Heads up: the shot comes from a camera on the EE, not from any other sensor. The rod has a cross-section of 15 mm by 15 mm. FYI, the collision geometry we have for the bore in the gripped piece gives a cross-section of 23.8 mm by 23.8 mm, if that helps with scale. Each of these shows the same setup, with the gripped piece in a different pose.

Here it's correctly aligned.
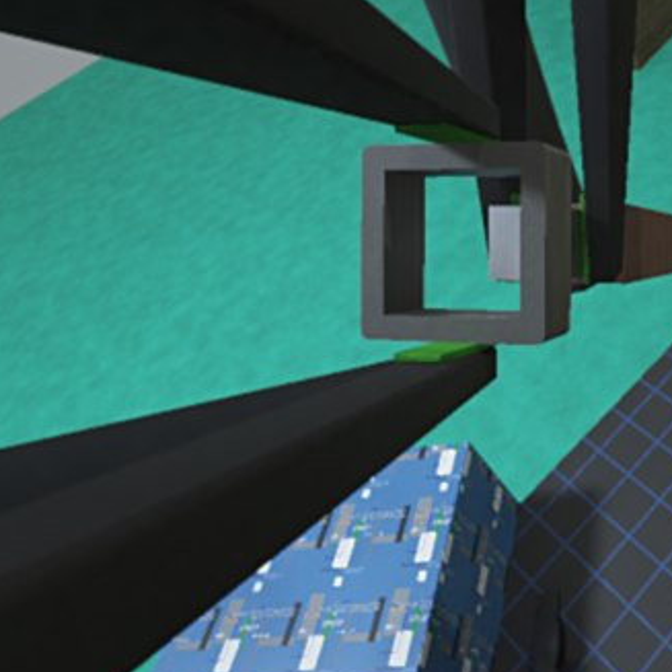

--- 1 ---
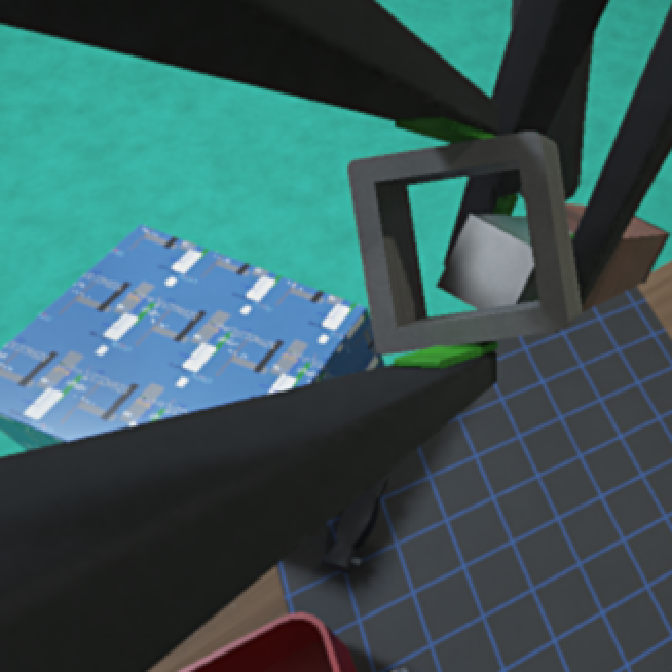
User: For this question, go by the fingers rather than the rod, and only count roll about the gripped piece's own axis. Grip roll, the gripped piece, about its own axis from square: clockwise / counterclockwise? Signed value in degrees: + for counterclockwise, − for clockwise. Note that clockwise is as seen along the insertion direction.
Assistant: 9
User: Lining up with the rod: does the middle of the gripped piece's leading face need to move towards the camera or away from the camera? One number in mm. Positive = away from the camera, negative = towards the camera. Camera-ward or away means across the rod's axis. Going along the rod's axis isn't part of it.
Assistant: 0.8
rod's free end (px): (487, 269)

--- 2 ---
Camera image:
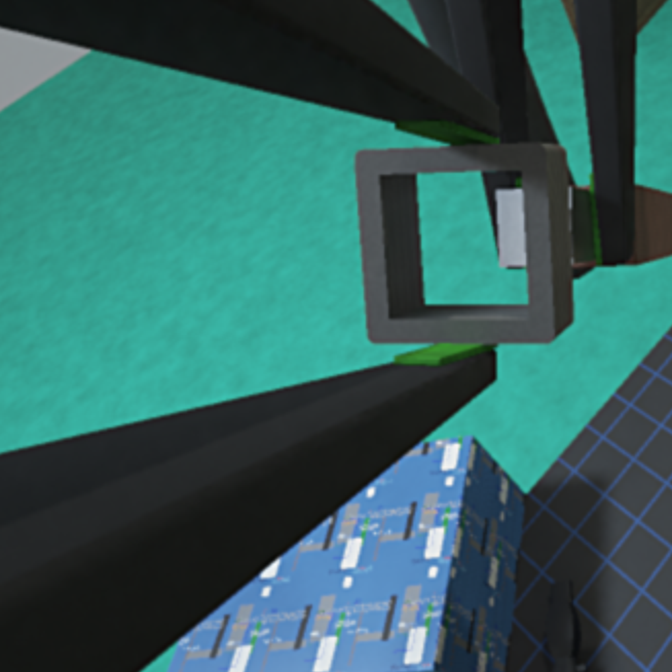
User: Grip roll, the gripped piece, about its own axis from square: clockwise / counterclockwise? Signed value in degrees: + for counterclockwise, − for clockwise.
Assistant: 1
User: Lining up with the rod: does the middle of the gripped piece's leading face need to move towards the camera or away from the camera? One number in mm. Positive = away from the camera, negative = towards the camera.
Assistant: -4.7
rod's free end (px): (534, 227)

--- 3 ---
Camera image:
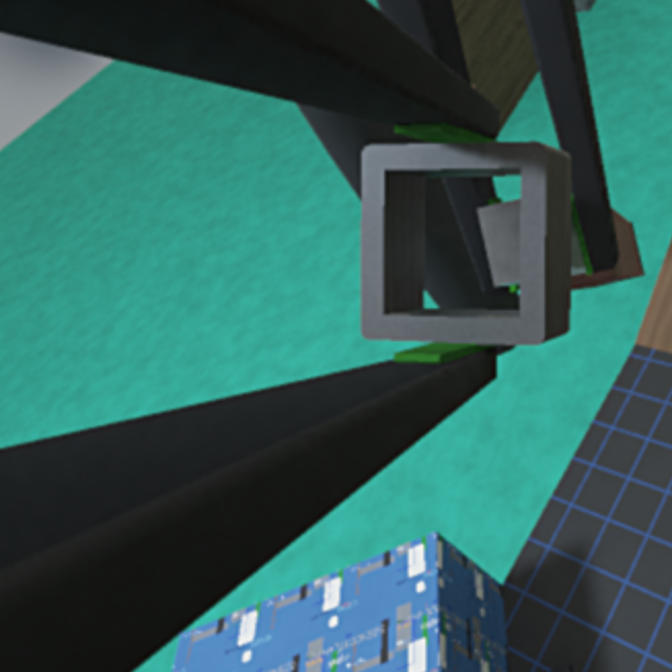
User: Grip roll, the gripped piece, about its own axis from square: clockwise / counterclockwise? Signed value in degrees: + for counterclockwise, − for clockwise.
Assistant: 0
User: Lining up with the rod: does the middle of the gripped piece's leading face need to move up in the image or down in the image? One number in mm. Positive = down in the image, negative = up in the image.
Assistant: -1.2
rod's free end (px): (524, 238)

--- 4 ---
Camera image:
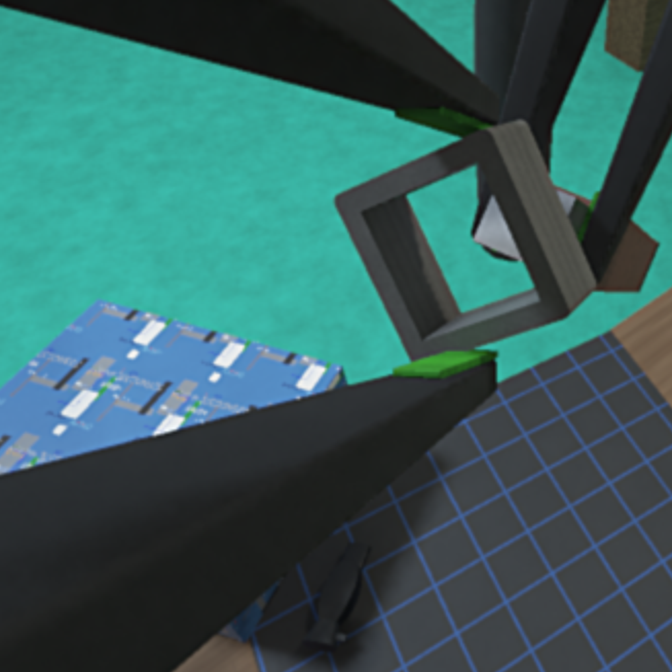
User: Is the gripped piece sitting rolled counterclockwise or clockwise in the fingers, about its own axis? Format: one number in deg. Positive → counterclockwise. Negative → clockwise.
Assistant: 19
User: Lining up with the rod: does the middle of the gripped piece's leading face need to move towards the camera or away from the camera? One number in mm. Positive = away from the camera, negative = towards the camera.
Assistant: -3.1
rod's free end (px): (524, 218)

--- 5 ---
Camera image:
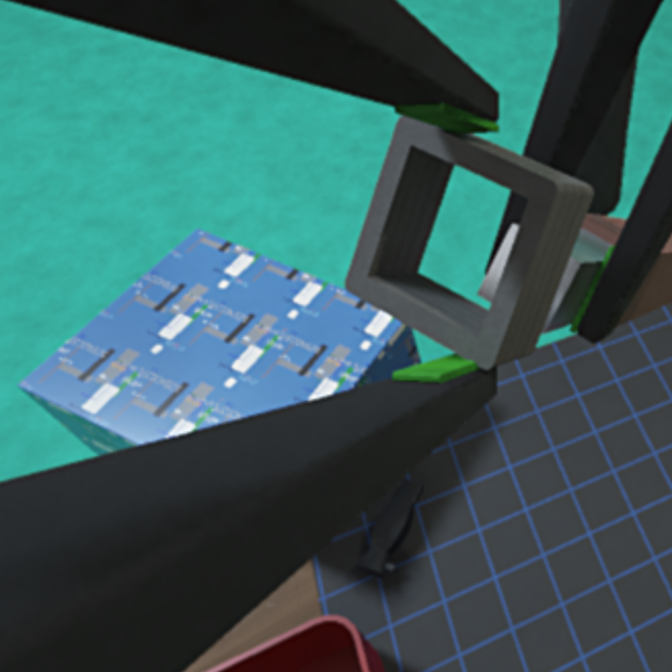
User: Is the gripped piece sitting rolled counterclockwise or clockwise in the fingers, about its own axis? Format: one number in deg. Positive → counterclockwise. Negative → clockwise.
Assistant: -23
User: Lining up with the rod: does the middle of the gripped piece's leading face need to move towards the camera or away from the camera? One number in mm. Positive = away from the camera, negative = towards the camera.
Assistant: -4.7
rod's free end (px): (528, 278)
